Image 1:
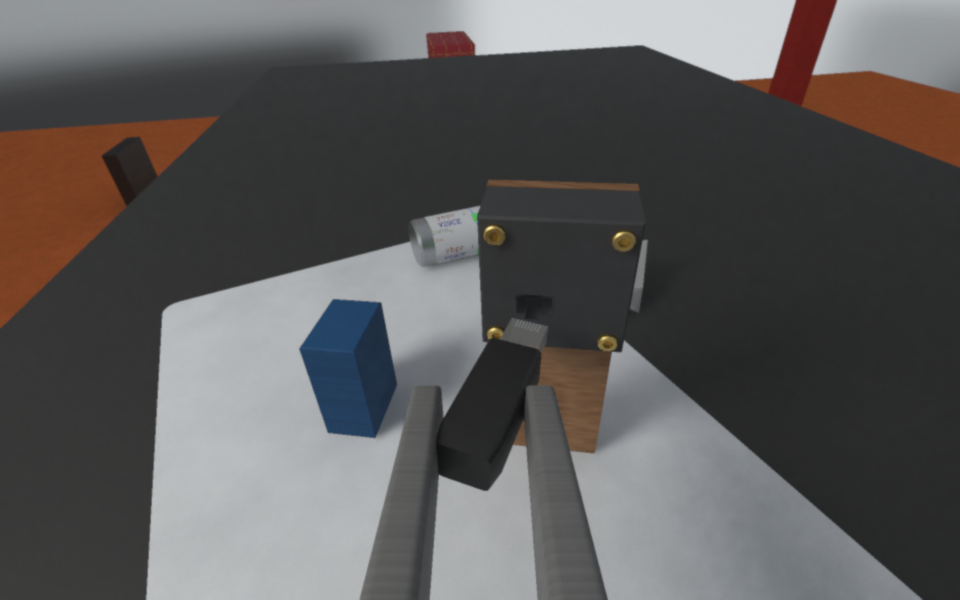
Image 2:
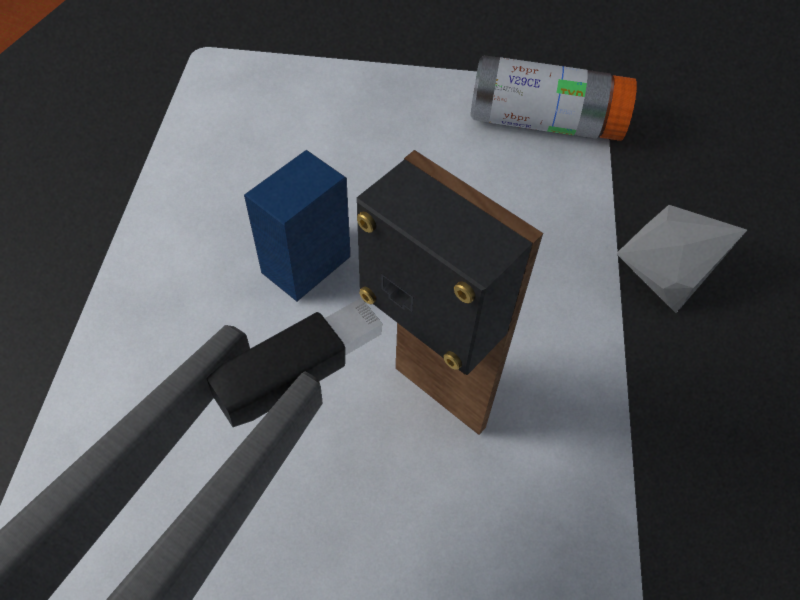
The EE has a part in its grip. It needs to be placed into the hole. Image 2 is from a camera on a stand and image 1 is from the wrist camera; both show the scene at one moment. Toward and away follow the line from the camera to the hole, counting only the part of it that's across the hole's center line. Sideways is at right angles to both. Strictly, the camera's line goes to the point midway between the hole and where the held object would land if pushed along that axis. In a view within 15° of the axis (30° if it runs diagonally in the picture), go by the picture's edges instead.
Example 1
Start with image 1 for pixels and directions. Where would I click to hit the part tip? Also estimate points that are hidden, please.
(529, 329)
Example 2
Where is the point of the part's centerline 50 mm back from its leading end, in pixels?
(468, 454)
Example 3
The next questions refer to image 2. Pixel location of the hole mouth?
(396, 292)
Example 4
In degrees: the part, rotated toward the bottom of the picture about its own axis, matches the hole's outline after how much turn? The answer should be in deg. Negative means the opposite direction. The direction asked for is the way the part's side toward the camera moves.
-1.8
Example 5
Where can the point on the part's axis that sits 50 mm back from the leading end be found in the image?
(231, 396)
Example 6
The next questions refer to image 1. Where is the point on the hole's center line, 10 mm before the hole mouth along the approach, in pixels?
(531, 324)
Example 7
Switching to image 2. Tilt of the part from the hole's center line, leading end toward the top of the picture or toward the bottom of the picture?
down
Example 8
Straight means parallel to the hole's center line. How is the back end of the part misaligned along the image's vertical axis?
Tilted up
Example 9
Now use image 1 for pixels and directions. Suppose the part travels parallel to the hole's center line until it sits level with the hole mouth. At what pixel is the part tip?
(531, 308)
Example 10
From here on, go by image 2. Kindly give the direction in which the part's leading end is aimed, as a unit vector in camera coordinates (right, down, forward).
[0.81, -0.46, 0.37]
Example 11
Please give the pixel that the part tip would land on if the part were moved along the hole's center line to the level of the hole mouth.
(395, 293)
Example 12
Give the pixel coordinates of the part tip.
(371, 315)
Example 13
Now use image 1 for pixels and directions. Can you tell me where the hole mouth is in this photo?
(533, 305)
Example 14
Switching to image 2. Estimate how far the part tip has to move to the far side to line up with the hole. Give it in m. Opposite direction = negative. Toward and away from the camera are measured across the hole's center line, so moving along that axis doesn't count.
-0.001
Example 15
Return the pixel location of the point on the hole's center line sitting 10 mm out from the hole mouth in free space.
(376, 312)
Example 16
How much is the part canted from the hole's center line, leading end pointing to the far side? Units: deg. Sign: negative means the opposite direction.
-3.7
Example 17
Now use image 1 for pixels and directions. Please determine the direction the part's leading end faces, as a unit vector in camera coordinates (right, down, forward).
[0.36, -0.54, 0.76]
